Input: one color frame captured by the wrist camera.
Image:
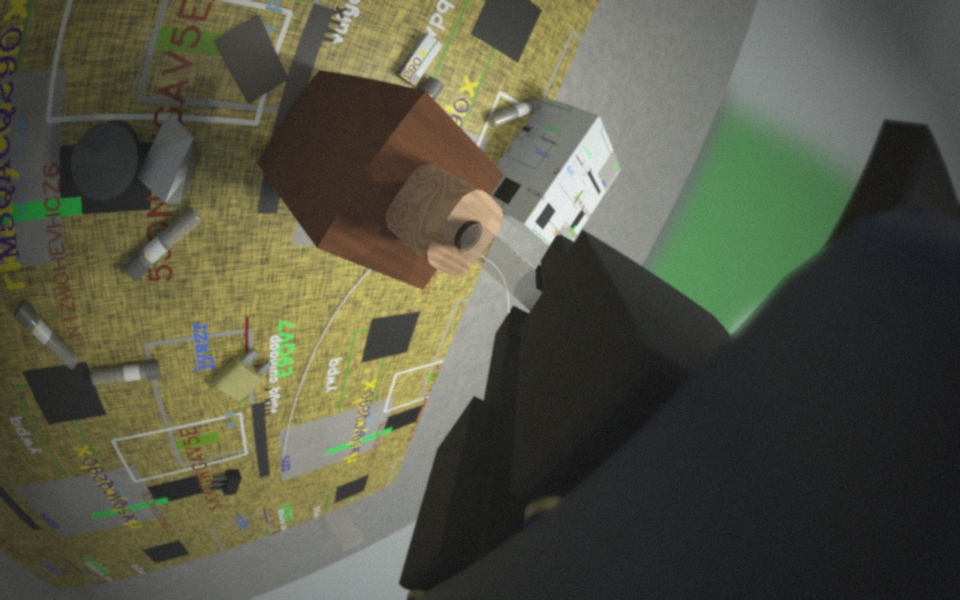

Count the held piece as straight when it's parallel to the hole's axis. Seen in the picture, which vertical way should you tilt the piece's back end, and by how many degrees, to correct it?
Up, 4°

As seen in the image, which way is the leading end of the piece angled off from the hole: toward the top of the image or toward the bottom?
top

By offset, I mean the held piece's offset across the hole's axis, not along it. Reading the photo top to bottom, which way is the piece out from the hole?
Toward the top
